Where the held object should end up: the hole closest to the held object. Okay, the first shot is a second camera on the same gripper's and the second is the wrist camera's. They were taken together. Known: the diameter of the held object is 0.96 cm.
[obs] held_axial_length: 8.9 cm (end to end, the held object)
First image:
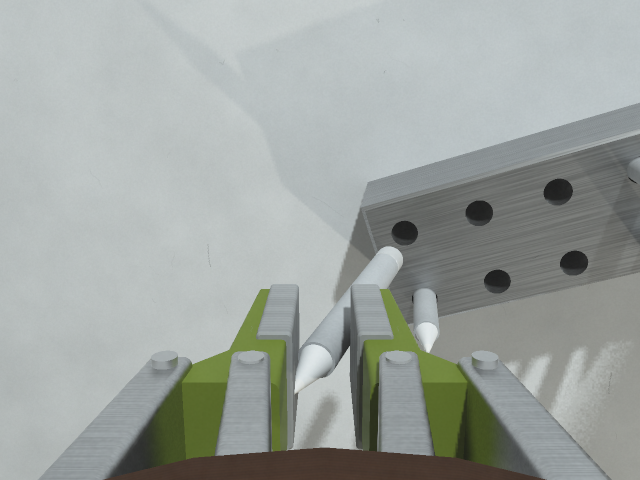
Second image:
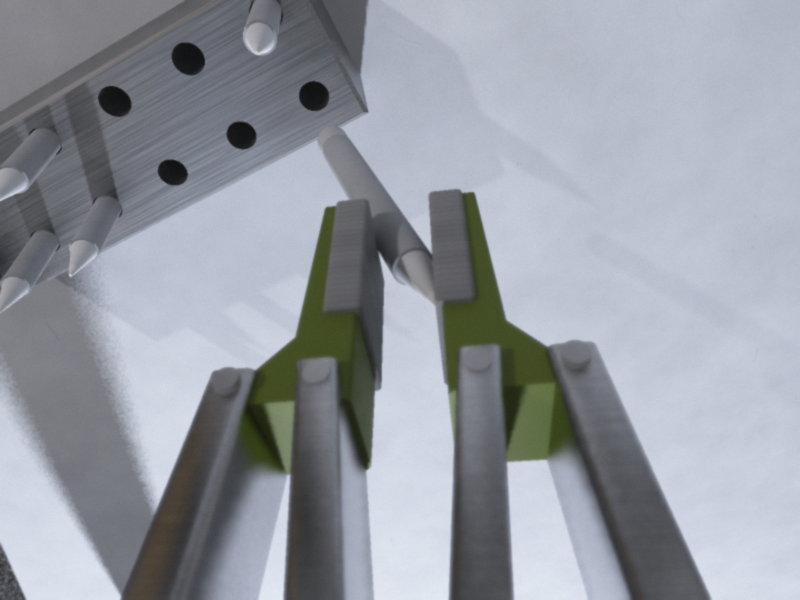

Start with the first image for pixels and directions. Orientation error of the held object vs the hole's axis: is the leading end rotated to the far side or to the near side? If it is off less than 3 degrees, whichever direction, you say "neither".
neither

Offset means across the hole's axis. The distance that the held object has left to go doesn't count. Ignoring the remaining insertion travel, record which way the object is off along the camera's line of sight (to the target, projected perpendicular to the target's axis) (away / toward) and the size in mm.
Toward, 2.2 mm

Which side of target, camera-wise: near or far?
Near.

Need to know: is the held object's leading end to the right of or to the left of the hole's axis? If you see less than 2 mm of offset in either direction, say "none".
Left
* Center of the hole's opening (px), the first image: [404, 233]
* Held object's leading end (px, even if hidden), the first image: [390, 258]
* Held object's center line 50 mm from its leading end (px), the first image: [347, 317]
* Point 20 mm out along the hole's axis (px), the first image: [404, 250]
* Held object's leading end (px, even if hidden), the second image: [331, 139]
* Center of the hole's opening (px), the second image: [314, 96]
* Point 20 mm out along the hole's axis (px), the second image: [314, 117]
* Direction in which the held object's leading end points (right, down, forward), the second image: [-0.32, -0.56, 0.76]
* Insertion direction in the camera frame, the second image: [-0.11, -0.60, 0.79]
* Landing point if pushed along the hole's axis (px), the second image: [328, 100]
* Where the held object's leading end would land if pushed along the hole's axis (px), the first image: [393, 227]
